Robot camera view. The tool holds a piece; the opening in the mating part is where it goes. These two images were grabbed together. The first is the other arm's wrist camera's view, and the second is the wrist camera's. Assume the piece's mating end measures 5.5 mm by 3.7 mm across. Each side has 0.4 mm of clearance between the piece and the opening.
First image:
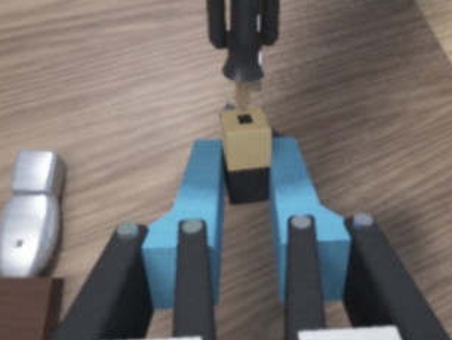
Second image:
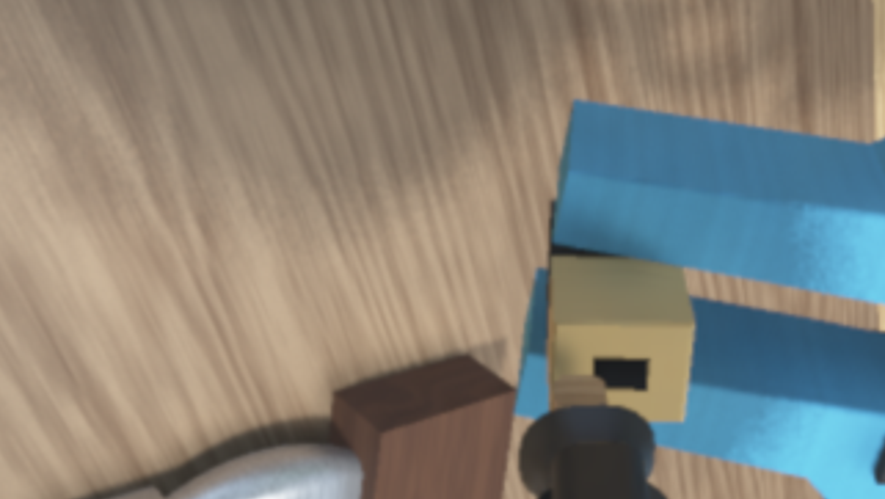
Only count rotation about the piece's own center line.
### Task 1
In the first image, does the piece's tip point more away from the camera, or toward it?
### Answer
Away
